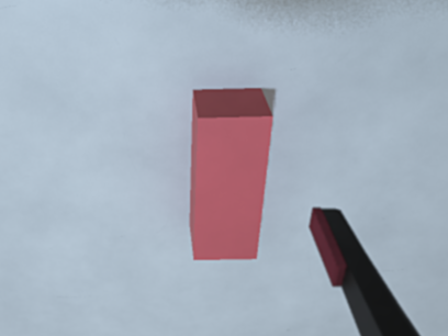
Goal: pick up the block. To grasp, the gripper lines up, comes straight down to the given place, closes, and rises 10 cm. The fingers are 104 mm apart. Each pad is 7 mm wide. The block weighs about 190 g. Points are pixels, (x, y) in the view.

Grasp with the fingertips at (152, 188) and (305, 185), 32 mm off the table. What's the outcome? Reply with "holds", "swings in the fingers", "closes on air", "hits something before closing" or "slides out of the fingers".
holds
